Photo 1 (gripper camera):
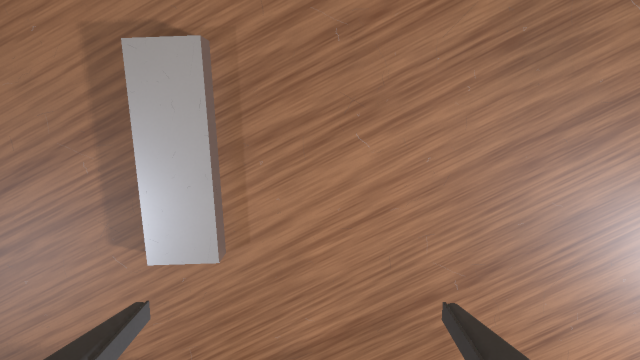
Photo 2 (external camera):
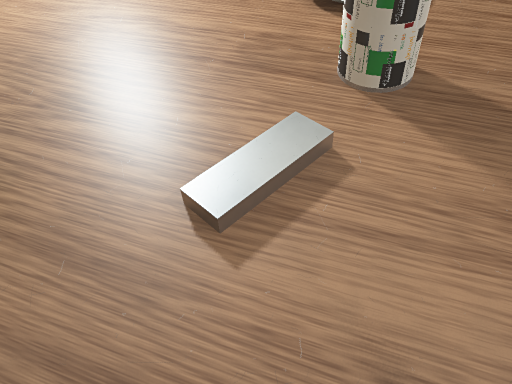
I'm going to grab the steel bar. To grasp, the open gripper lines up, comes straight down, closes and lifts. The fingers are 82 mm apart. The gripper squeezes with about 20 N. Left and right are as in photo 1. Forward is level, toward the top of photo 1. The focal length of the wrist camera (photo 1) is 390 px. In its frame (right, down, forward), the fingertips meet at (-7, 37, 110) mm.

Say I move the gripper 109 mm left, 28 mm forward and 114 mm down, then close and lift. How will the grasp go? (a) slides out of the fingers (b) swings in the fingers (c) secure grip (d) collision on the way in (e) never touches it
d

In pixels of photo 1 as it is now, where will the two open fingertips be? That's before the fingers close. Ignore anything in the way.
(39, 159) and (186, 160)
